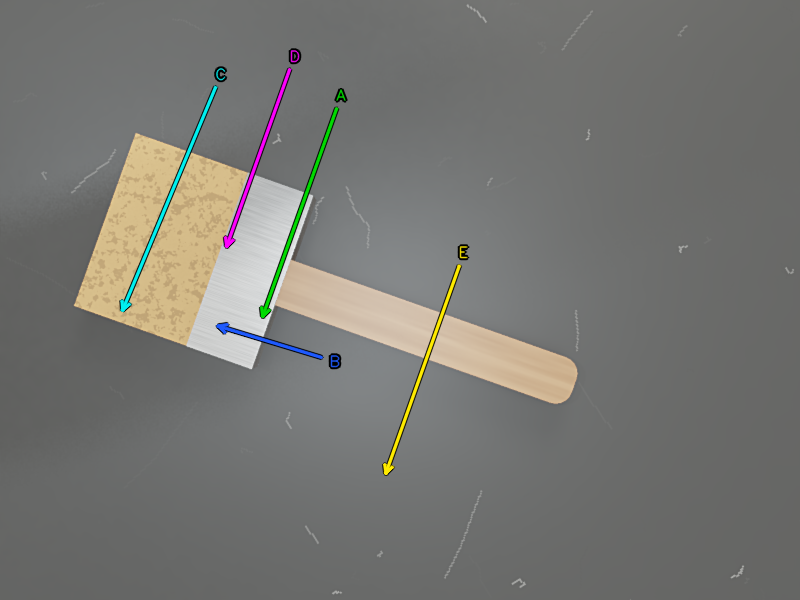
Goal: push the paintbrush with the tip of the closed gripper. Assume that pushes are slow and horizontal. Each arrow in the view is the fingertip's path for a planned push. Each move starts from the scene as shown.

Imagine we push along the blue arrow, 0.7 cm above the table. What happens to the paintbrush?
It slides, and turns clockwise by about 15° (seen from above).

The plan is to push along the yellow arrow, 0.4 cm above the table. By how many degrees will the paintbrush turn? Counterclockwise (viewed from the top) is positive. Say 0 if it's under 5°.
-38
